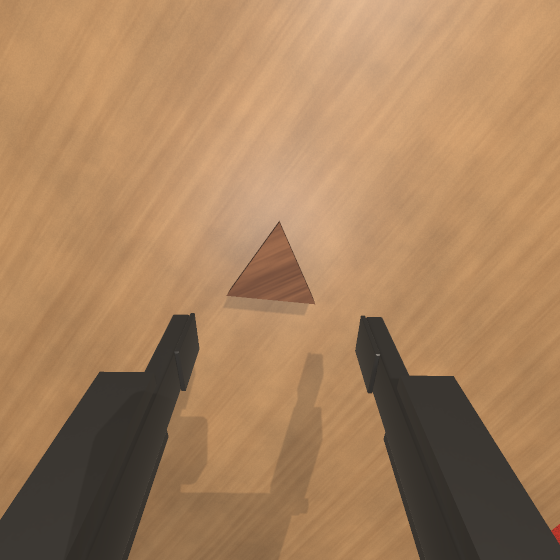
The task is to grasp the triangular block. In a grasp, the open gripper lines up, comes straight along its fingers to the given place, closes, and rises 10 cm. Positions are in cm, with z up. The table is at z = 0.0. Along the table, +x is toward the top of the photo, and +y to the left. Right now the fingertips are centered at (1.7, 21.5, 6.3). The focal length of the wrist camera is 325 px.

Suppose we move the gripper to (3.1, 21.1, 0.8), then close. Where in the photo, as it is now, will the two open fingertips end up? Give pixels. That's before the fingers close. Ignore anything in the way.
(222, 277) and (343, 278)

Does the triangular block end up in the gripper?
Yes

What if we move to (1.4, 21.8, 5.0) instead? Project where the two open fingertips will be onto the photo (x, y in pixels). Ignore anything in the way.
(197, 326) and (345, 328)

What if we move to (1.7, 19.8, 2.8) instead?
(240, 307) and (372, 309)

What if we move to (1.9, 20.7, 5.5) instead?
(216, 321) and (370, 323)

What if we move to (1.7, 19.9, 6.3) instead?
(231, 331) and (391, 333)

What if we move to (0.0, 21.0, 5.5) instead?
(212, 356) and (361, 357)

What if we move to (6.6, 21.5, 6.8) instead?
(188, 228) and (367, 231)

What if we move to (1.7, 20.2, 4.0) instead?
(231, 314) and (371, 316)

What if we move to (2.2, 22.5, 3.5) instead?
(190, 303) and (327, 305)
